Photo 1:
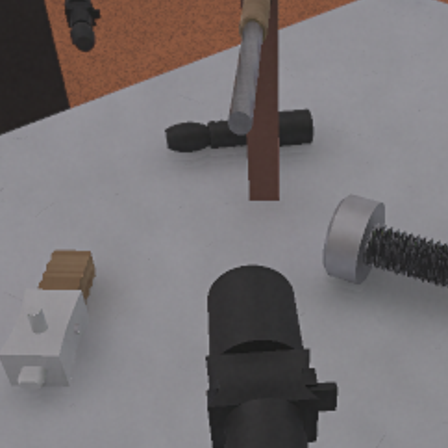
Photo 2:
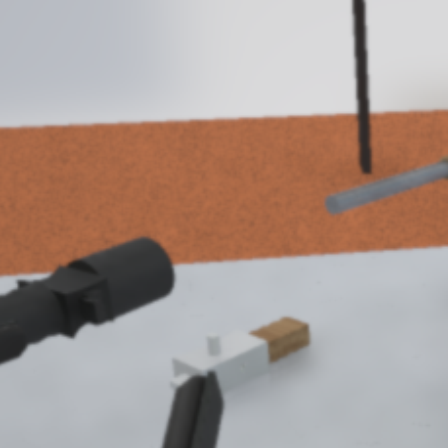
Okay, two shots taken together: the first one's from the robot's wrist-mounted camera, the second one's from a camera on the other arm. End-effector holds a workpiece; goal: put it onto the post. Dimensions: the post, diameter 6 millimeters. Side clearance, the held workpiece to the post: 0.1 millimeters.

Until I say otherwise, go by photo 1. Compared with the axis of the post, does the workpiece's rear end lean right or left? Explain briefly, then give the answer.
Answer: Leading end at (251, 299)
30 mm back along its center line: (265, 431)
If it were straight, that would be at (239, 432)
The difference has a component of 25.3 px right
At about 6.75 px/mm, that's 25.3 / 6.75 = 3.7 mm
Its rear end leans asin(3.7 / 30) = 7° that way, so its leading end points left
Answer: right

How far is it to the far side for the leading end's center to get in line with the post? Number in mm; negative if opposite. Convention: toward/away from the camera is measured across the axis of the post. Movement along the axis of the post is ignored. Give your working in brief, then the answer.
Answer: Photo 1: leading end at (251, 299), post at (240, 123)
Photo 2: leading end at (152, 267), post at (331, 205)
Let g be the gap along the axis, d the offset away from photo 1's camera, and s the offset to the right in photo 1
s ≈ 6.3 mm
In photo 1 it looks 28.4 mm out along the axis: 0.46 g + 0.89 d - 0.03 s = 28.4
In photo 2 it looks 45.1 mm out along the axis: 0.74 g + 0.33 d - 0.58 s = 45.1
Solving: g = 67.0 mm, d = -2.5 mm
Answer: 2.5
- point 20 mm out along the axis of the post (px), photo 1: (234, 166)
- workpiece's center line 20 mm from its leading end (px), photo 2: (80, 295)
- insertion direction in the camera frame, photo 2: [0.61, -0.29, 0.74]
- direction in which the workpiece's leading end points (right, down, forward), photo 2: [0.51, -0.31, 0.80]
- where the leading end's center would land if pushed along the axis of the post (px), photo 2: (347, 204)
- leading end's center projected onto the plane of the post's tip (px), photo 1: (266, 118)
